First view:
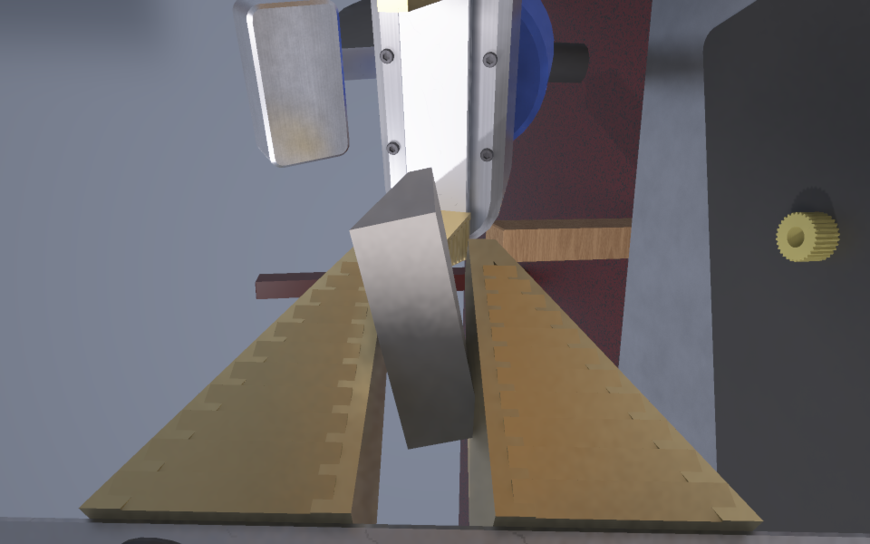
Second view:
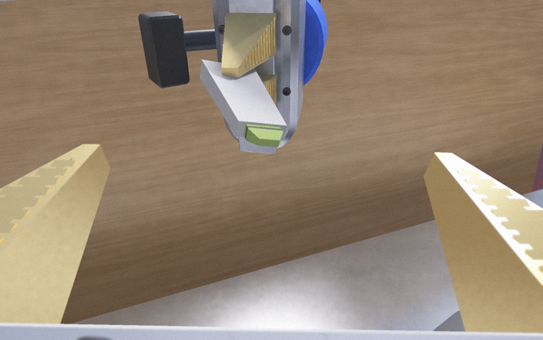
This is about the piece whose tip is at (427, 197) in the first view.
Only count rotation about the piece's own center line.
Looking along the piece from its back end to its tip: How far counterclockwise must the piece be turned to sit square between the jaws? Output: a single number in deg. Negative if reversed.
-13.4
